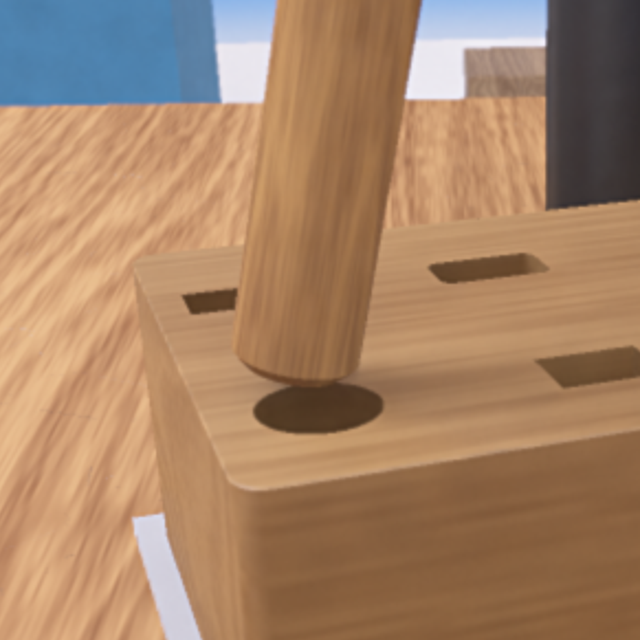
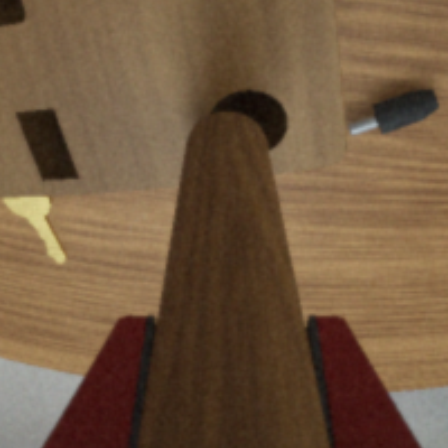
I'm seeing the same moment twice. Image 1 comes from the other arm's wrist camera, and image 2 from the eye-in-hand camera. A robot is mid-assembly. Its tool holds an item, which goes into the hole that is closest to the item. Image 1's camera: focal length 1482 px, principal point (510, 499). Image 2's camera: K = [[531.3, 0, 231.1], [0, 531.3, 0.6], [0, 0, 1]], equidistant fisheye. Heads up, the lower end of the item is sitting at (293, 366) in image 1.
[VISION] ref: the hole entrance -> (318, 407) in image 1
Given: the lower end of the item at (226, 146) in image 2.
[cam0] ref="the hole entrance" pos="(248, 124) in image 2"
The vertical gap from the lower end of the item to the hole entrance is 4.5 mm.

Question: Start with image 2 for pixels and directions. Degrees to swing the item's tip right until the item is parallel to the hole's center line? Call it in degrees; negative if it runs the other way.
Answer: 1
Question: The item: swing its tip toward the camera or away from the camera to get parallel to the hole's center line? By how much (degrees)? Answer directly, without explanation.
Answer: toward, 12°
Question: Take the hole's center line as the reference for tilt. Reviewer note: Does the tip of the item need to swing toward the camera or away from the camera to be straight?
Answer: The tip needs to swing 12° toward the camera.
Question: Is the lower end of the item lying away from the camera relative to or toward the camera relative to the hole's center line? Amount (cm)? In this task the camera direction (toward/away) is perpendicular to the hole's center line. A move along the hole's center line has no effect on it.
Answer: away, 0.3 cm
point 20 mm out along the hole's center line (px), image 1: (309, 270)
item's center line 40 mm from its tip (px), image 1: (336, 83)
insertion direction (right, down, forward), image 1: [0.01, 0.89, 0.46]
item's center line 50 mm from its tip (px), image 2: (229, 282)
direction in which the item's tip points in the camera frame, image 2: [-0.02, -0.13, 0.99]
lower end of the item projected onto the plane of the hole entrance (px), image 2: (226, 135)
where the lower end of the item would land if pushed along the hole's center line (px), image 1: (295, 395)
